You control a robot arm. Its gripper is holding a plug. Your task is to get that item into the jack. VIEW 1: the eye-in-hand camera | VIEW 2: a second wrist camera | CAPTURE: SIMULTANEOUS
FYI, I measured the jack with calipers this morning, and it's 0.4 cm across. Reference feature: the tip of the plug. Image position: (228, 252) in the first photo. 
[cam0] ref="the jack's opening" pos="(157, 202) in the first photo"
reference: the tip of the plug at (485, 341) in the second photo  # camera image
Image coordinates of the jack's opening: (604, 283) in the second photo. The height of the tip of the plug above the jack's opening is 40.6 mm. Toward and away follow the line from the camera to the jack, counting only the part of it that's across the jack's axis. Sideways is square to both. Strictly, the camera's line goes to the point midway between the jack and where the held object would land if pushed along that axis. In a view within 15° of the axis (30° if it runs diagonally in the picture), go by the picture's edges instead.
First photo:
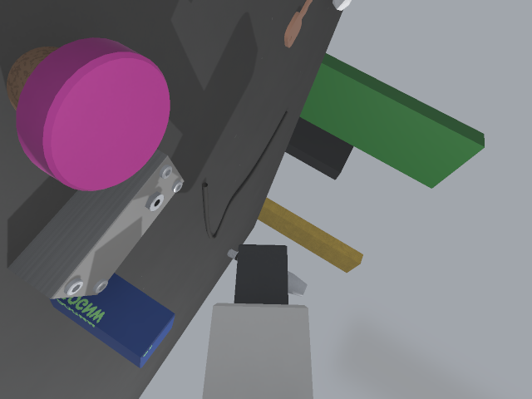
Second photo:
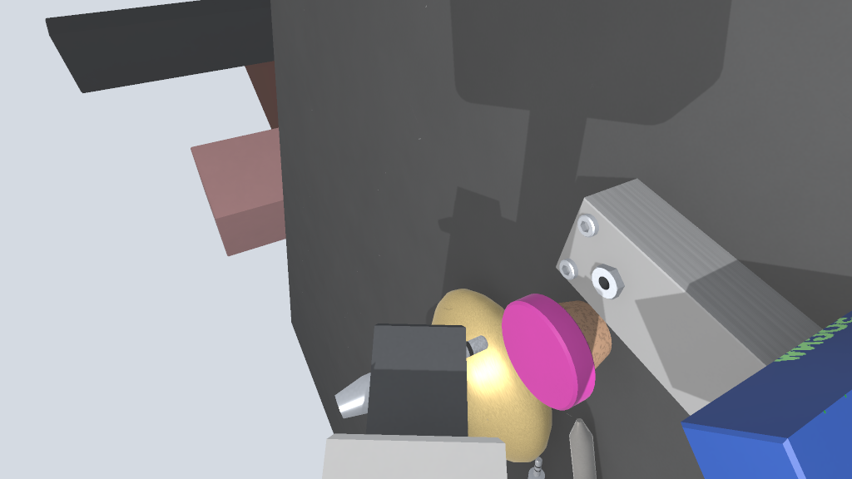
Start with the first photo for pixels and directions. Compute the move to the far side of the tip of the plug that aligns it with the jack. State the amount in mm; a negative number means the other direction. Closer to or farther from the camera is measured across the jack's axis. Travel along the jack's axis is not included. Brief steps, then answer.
The first photo: tip at (228, 252), jack at (157, 202)
The second photo: tip at (485, 341), jack at (604, 283)
Let g be the gap along the axis, d the offset away from the first photo's camera, and s the offset downward in the first photo
s ≈ 1.6 mm
In the first photo it looks 37.5 mm out along the axis: 0.91 g + 0.42 d = 37.5
In the second photo it looks 30.6 mm out along the axis: 0.78 g - 0.55 d - 0.29 s = 30.6
Solving: g = 40.7 mm, d = 1.2 mm
Answer: -1.2

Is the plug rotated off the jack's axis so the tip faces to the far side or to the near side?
far side

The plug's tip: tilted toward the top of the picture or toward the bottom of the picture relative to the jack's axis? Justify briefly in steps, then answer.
Tip at (228, 252)
30 mm back along its center line: (289, 282)
If it were straight, that would be at (285, 287)
The difference has a component of 6.1 px toward the top of the picture
At about 2.37 px/mm, that's 6.1 / 2.37 = 2.6 mm
Its tail end leans asin(2.6 / 30) = 5° that way, so its tip points toward the bottom of the picture
Answer: down

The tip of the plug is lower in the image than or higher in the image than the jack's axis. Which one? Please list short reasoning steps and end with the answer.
Tip at (228, 252), jack at (157, 202)
Gap along the axis ≈ 40.6 mm
Pushed straight in, it lands at (155, 206)
Its miss has a component of 3.6 px toward the bottom of the picture
Scale that way ≈ 2.2 px/mm
Offset = 3.6 / 2.2 = 1.6 mm
Answer: lower
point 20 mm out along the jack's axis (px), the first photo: (192, 225)
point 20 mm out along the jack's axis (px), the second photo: (547, 309)
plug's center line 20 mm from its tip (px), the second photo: (409, 375)
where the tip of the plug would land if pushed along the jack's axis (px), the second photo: (609, 284)
